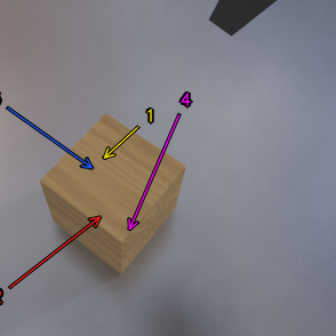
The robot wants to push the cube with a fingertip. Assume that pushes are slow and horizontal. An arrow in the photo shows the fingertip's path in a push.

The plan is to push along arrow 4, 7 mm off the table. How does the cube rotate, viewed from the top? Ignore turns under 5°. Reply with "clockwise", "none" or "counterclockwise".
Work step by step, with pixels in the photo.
The push goes from (179, 114) to (129, 228).
In the photo, it goes mostly down.
The center of mass is at (113, 196). Projected to the push's height, it's at (114, 208).
The push's line passes right of the center of mass.
Pushing down, right of the center of mass, turns it clockwise.
Answer: clockwise
